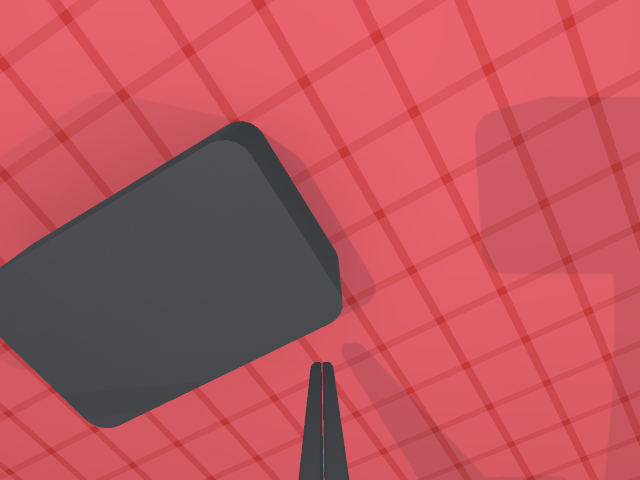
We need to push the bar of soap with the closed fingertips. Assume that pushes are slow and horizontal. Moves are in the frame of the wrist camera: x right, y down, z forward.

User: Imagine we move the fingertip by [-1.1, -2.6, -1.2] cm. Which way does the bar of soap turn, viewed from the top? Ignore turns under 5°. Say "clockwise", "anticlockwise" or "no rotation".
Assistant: anticlockwise

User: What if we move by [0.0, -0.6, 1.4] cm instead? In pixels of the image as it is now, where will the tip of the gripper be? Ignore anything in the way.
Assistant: [321, 336]

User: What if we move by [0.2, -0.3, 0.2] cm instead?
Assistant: [327, 355]

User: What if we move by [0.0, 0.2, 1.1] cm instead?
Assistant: [321, 364]

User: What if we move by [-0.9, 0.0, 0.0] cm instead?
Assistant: [292, 366]
